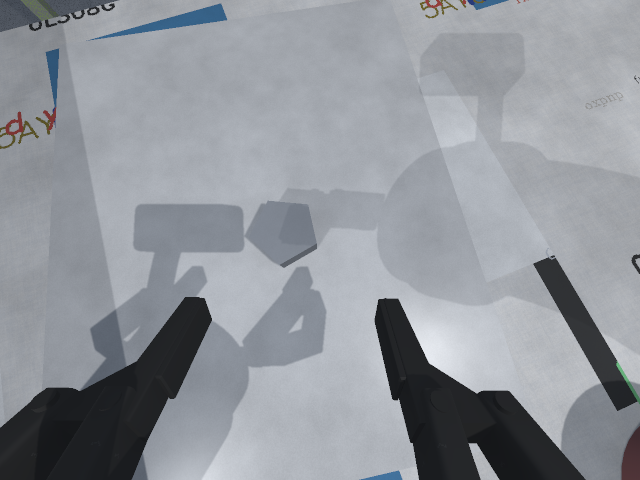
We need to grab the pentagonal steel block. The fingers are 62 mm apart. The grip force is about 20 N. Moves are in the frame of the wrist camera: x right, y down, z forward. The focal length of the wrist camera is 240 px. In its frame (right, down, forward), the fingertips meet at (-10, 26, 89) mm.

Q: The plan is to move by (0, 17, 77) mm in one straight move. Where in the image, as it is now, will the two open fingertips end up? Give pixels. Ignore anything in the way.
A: (260, 301) and (349, 301)

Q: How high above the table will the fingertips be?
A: -2 mm

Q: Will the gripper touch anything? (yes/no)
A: yes

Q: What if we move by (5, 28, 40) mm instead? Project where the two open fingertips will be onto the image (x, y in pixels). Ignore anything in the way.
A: (251, 340) and (367, 341)

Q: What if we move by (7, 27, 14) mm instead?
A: (239, 363) and (384, 363)

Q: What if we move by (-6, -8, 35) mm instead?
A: (229, 272) and (349, 273)

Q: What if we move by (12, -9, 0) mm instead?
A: (240, 283) and (407, 284)

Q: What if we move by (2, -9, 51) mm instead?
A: (253, 267) and (359, 268)

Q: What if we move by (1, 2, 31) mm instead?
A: (238, 294) and (362, 295)
